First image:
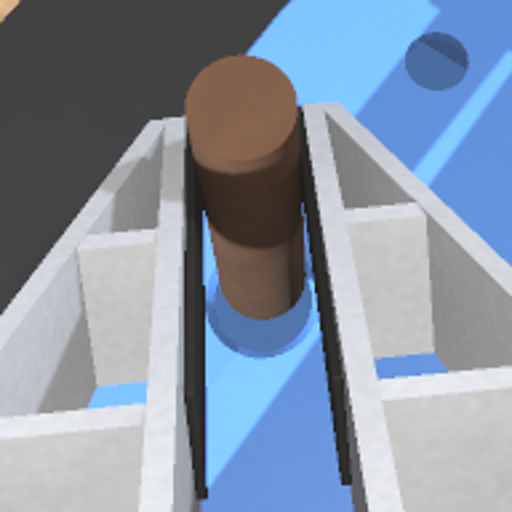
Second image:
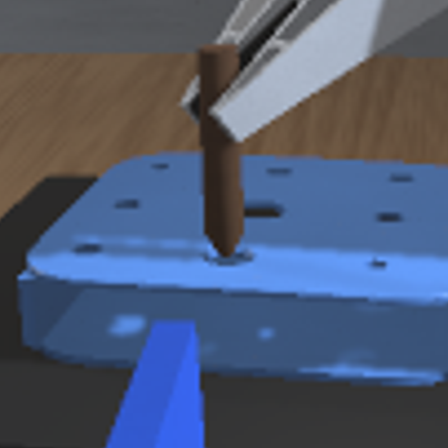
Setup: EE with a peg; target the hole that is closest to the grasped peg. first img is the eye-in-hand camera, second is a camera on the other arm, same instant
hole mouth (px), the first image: (262, 298)
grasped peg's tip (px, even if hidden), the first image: (264, 291)
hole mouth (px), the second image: (228, 256)
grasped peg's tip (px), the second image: (225, 255)
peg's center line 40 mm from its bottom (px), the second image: (217, 62)
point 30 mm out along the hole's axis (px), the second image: (226, 114)
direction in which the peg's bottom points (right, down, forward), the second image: [0.00, 0.90, 0.43]
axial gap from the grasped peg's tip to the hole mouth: 0.2 mm
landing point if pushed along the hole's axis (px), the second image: (225, 256)
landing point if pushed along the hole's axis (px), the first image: (264, 292)
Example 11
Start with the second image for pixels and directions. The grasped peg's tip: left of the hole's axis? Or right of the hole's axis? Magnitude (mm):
left, 0.6 mm
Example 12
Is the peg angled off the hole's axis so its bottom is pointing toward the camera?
yes
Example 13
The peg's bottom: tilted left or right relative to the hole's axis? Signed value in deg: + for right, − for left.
2
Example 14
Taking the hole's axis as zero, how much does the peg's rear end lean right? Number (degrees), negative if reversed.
-2
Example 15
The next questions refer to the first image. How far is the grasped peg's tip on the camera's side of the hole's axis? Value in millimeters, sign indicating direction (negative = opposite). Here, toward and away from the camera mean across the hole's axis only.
-0.4
